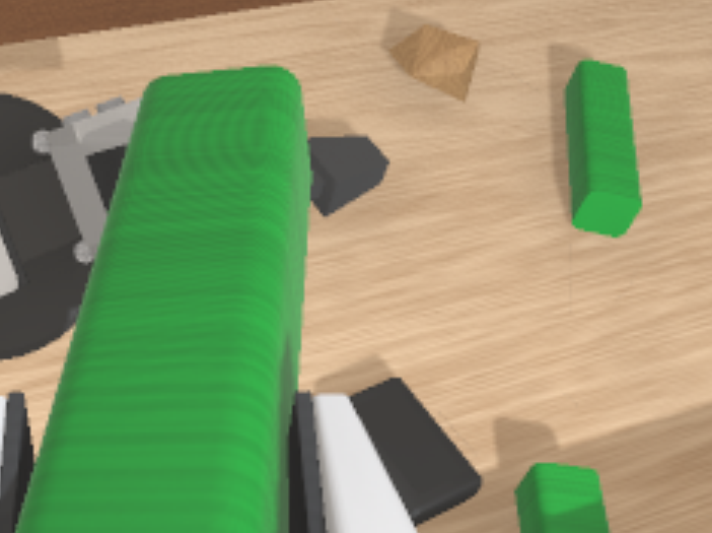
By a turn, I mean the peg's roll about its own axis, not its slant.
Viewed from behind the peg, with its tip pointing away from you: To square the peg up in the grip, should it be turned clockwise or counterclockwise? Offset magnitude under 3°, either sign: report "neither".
clockwise
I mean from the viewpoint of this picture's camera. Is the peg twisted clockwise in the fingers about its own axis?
no
